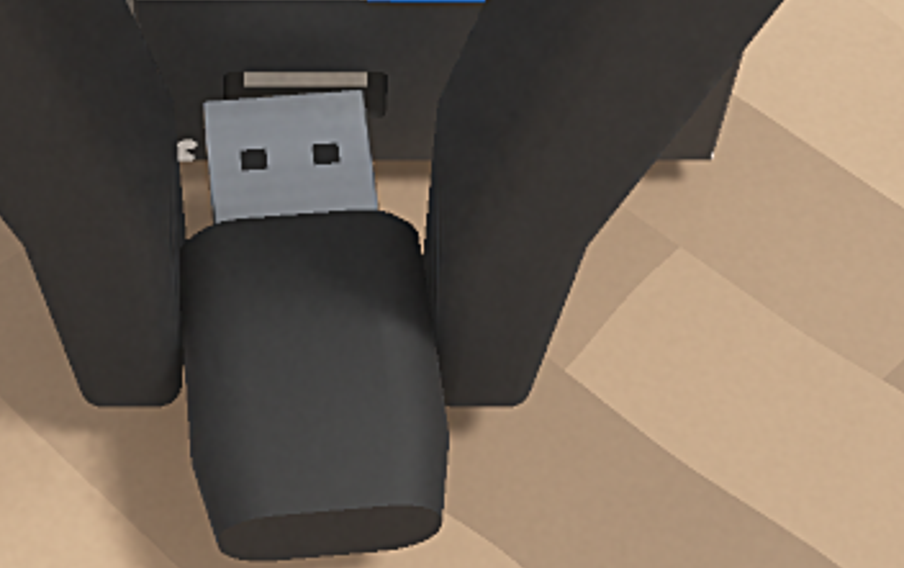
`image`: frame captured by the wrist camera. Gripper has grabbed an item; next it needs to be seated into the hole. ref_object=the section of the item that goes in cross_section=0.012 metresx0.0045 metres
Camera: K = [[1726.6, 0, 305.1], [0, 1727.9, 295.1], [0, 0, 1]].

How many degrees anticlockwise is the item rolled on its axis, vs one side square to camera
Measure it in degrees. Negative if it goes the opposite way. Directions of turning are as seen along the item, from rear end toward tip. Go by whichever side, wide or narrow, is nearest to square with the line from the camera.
-3.4
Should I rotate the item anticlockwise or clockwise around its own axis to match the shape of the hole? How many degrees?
Clockwise, 0.8°
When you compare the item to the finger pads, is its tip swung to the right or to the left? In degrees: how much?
Left, 5.6°
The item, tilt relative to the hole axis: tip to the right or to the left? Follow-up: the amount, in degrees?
Left, 4.9°
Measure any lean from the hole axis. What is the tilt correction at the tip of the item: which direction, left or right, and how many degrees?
Right, 4.9°
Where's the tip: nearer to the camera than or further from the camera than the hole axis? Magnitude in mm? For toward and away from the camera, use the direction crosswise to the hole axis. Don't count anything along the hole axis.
Nearer, 2 mm
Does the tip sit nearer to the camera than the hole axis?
Yes
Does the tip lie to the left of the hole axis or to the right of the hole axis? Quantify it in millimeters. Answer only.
Left, 2 mm
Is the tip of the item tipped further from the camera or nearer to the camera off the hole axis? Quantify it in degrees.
Nearer, 7.6°
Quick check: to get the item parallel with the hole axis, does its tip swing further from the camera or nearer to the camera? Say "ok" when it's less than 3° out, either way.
Further
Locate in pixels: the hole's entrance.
[305, 95]
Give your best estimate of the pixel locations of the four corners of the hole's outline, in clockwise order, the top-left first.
[222, 71], [388, 72], [385, 118], [224, 118]
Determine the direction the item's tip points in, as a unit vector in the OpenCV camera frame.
[-0.10, -0.87, 0.49]
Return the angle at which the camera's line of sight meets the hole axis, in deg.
46.2°
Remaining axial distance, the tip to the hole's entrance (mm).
3 mm
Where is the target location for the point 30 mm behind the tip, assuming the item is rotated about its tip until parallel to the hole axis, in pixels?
[284, 448]
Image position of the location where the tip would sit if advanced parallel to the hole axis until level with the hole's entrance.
[282, 79]
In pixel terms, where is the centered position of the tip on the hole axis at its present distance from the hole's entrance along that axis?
[305, 127]
